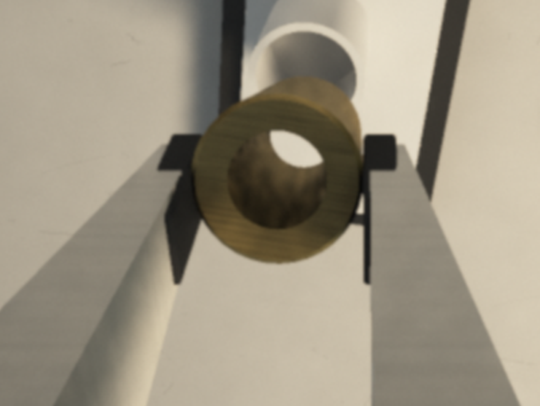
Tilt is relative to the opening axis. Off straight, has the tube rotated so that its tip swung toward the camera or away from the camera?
Away from the camera

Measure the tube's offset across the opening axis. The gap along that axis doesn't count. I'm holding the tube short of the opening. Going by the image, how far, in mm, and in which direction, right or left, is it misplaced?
2.9 mm, right
